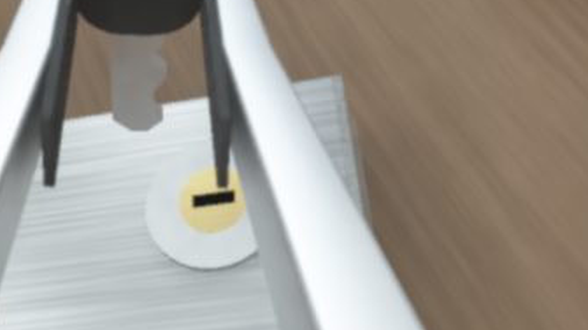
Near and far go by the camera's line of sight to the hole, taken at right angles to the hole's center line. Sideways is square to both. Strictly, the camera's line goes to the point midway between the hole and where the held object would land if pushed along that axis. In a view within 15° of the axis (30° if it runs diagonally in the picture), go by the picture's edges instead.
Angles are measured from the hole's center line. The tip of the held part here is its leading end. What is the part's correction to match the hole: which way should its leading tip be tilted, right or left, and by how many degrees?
Right, 17 degrees
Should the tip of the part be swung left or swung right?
It should be swung right.
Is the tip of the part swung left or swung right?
It's swung left.
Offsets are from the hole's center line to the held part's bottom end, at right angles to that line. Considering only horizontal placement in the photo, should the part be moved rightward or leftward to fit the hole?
It should be moved rightward.
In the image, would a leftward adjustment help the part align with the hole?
No
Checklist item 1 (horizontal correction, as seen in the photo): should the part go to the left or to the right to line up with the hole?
Right
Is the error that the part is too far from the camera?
No
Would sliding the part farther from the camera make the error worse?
No
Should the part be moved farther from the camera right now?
Yes
